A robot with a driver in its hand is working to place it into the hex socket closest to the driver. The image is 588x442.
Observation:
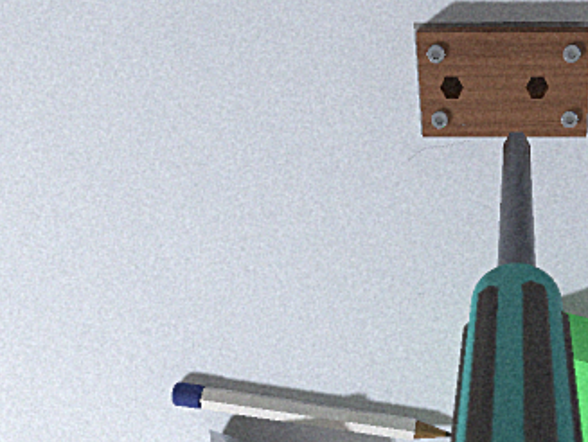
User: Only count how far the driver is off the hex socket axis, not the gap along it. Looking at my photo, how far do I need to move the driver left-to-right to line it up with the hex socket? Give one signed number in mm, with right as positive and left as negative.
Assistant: +7 mm
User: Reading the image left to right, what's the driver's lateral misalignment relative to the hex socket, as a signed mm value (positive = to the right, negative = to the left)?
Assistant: -7 mm
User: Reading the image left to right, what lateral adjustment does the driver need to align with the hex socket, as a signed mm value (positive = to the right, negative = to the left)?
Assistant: +7 mm
